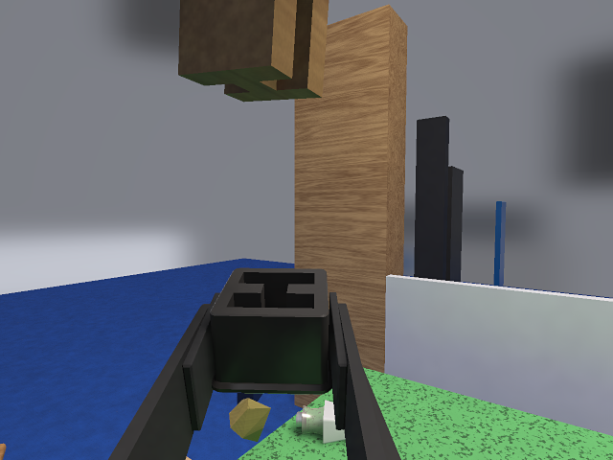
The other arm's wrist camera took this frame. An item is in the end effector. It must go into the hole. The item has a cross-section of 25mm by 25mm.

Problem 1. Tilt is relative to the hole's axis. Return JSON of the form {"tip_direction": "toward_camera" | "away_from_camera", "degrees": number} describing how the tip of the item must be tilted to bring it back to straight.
{"tip_direction": "away_from_camera", "degrees": 10}

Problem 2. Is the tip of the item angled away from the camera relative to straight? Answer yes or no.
no

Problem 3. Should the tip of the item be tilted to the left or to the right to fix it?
The tip should be tilted to the right.

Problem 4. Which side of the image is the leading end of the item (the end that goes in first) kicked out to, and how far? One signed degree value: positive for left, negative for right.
5°

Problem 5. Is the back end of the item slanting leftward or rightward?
It slants rightward.

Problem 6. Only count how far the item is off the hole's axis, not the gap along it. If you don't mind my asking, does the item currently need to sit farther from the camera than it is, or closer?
farther

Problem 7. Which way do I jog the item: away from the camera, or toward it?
away

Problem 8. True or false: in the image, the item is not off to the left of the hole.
False
